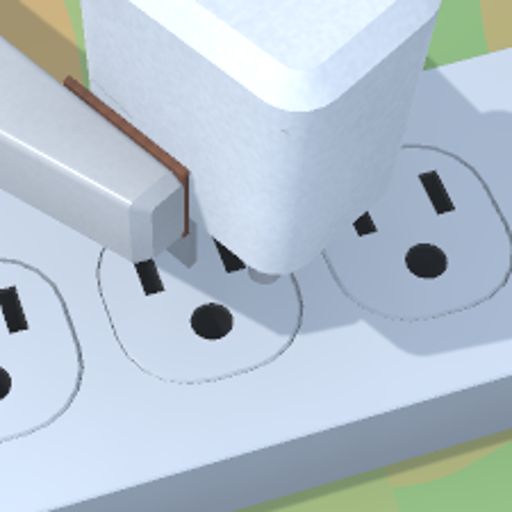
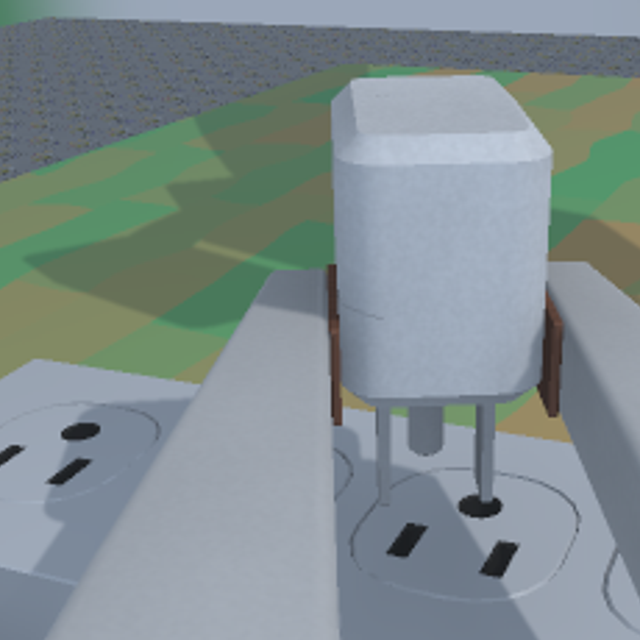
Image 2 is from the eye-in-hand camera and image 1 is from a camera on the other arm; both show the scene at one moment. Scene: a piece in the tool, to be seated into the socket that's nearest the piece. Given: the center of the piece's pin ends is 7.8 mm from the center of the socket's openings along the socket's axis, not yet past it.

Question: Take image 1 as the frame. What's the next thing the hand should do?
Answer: Tilt the piece's back end 2° right, pivoting on its bottom. Roll it 27° clockwise, as seen from its back end. Move the piece 4 mm left and 2 mm to the near side. Then guide it straight in.

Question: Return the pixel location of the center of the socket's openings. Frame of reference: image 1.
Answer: (198, 288)

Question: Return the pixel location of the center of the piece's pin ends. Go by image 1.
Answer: (234, 247)

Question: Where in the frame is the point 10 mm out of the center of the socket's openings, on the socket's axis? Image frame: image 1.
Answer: (202, 247)

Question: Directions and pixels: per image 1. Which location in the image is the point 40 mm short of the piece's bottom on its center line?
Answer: (250, 20)

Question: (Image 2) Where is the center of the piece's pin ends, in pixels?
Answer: (429, 471)

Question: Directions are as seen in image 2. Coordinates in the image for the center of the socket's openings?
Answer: (465, 528)

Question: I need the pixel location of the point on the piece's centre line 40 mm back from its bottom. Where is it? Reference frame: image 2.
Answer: (431, 179)

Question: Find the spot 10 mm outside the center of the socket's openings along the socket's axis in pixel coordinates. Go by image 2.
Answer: (464, 462)

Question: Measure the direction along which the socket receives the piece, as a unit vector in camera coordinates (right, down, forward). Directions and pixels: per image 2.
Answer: [0.04, 0.93, 0.37]

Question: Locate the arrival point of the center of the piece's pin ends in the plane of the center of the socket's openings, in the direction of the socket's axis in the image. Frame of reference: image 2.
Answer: (431, 521)

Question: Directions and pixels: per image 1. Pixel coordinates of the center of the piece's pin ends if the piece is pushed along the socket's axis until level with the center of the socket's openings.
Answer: (229, 279)

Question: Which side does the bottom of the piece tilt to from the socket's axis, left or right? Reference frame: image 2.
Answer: Left

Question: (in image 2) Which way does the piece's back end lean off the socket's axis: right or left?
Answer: Right
